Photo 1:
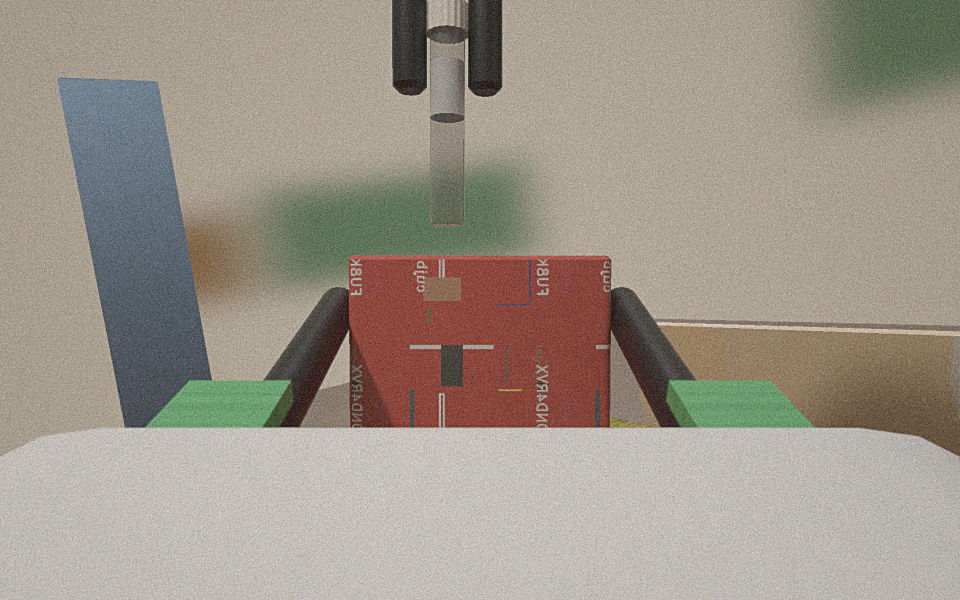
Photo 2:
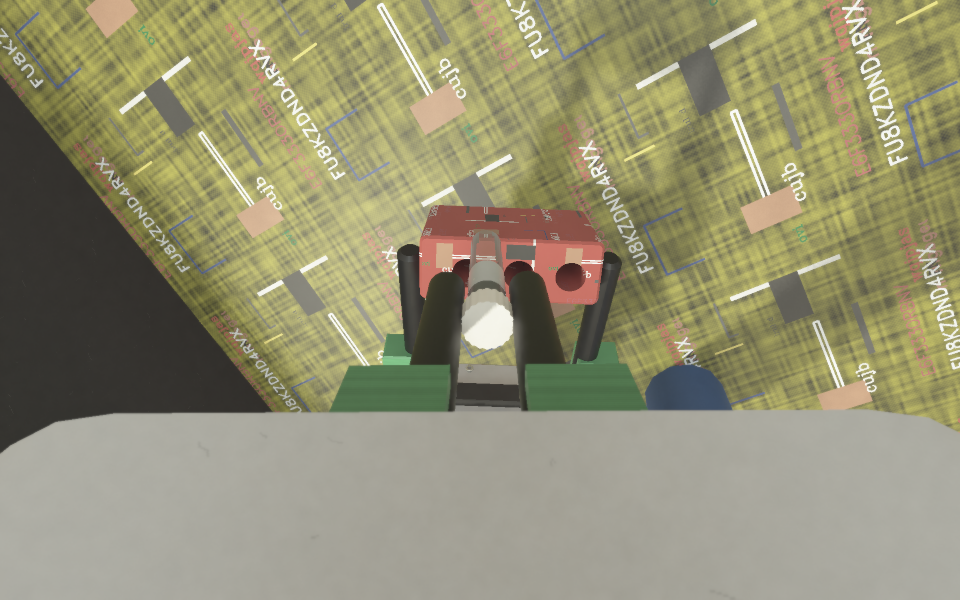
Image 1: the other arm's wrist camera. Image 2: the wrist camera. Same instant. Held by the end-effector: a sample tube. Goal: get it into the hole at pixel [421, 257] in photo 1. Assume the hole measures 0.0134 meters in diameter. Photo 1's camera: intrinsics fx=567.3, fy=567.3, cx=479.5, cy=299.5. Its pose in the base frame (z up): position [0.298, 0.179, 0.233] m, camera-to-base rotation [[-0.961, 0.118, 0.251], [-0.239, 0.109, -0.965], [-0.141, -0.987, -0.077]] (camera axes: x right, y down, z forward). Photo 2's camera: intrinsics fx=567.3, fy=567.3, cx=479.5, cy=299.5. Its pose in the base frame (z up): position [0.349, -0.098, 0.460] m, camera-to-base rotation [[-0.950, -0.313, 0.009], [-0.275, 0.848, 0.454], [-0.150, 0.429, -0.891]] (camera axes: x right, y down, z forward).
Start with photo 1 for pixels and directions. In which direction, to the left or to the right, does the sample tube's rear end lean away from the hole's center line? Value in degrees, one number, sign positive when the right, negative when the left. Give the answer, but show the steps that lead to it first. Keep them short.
Tip at (447, 225)
50 mm back along its center line: (447, 81)
If it were straight, that would be at (446, 81)
The difference has a component of 0.4 px to the right
At about 2.87 px/mm, that's 0.4 / 2.87 = 0.1 mm
Its rear end leans asin(0.1 / 50) = 0° that way
So: 0

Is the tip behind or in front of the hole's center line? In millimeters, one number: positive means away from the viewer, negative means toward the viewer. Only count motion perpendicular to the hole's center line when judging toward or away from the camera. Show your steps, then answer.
Photo 1: tip at (447, 225), hole at (421, 257)
Photo 2: tip at (485, 243), hole at (467, 273)
Let g be the gap along the axis, d the offset away from photo 1's camera, and s the offset to the right in photo 1
s ≈ 8.8 mm
In photo 1 it looks 11.2 mm out along the axis: 1.0 g - 0.04 d = 11.2
In photo 2 it looks -12.5 mm out along the axis: 0.36 g - 0.93 d - 0.12 s = -12.5
Solving: g = 11.9 mm, d = 16.9 mm
So: +16.9

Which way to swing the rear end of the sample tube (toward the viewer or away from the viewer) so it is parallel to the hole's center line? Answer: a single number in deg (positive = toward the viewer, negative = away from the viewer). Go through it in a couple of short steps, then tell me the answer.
Tip at (447, 225)
50 mm back along its center line: (447, 81)
If it were straight, that would be at (446, 81)
The difference has a component of 0.1 px away from the viewer
At about 1.01 px/mm, that's 0.1 / 1.01 = 0.1 mm
Its rear end leans asin(0.1 / 50) = 0° that way
So: 0
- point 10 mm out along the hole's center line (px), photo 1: (420, 226)
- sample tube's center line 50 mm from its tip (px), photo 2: (486, 290)
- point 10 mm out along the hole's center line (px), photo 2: (466, 281)
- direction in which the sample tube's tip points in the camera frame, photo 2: [0.00, -0.40, 0.92]
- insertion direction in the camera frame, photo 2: [0.01, -0.40, 0.92]
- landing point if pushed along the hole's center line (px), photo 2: (485, 235)
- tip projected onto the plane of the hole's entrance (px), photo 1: (447, 259)
